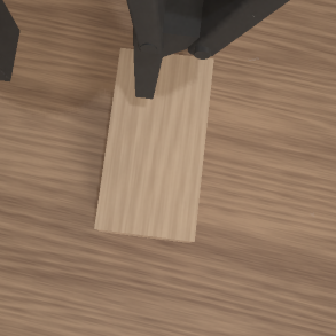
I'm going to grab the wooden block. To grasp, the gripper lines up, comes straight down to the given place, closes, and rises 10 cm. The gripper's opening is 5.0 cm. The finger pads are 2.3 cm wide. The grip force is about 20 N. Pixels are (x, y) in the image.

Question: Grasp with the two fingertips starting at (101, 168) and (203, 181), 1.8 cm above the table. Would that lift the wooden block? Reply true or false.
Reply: true
